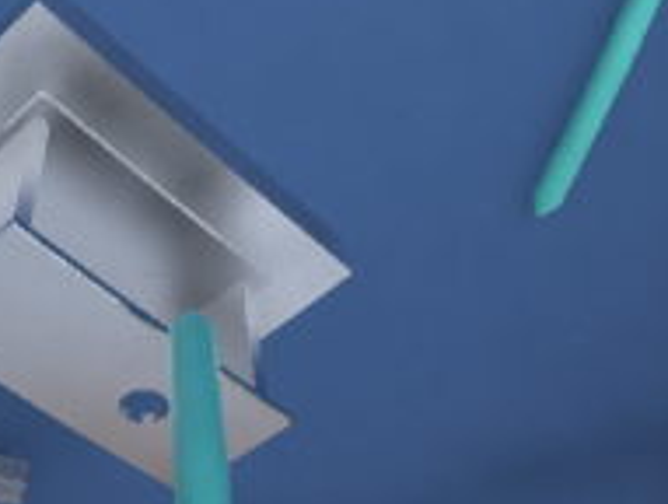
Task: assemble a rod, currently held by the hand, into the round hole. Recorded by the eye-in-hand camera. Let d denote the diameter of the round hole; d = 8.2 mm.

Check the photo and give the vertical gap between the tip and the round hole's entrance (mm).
1
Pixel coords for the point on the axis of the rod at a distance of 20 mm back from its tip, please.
[197, 414]
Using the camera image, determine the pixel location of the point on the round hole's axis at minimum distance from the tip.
[144, 413]
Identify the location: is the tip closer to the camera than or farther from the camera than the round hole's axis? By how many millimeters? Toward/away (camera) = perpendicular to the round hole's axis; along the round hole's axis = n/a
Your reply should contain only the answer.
21 mm closer
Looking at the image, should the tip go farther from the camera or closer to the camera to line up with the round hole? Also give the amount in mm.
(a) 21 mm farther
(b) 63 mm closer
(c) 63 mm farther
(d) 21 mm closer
a
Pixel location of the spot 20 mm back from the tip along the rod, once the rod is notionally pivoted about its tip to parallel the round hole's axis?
[196, 419]
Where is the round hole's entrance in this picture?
[144, 406]
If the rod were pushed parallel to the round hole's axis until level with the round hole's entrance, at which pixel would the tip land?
[190, 309]
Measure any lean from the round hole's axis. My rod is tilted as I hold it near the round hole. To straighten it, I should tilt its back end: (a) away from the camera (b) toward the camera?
a
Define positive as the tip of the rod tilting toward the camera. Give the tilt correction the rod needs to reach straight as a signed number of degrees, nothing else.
2.8
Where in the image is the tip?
[190, 315]
